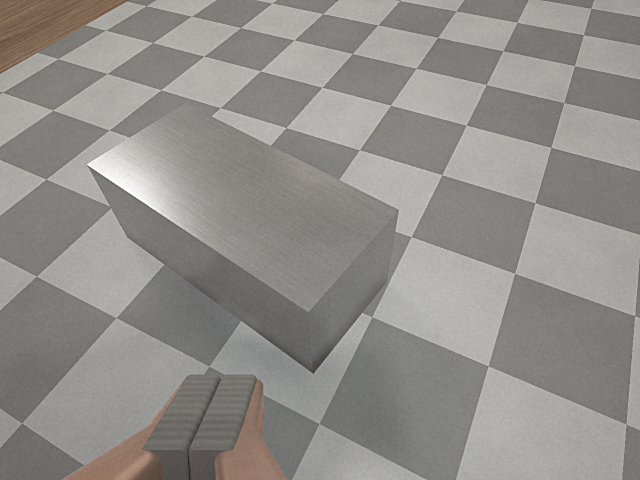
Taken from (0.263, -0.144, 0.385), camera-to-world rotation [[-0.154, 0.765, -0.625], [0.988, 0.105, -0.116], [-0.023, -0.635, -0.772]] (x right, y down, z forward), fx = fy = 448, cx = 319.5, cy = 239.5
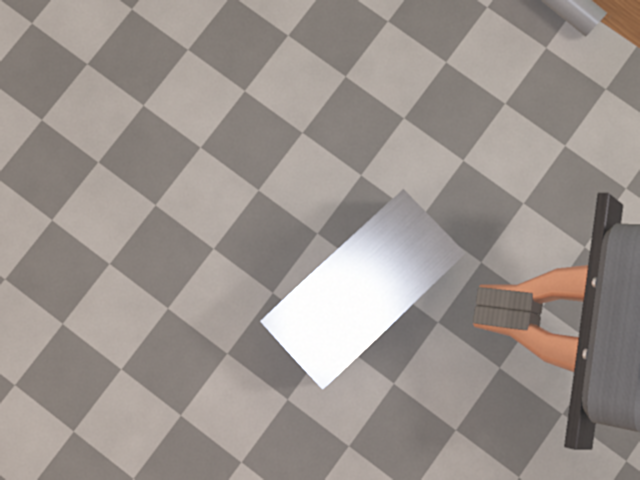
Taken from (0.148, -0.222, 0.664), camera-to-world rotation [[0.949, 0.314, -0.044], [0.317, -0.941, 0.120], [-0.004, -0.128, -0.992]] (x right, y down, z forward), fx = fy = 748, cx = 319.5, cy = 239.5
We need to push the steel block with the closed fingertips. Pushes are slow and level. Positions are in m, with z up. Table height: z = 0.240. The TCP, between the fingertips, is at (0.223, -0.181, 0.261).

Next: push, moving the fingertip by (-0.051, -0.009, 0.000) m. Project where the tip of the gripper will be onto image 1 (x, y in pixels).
(239, 251)

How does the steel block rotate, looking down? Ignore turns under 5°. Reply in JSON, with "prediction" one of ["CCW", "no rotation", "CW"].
{"prediction": "CCW"}

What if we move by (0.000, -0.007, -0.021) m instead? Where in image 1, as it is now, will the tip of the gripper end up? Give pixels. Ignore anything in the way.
(213, 419)

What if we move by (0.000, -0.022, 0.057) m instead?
(54, 272)
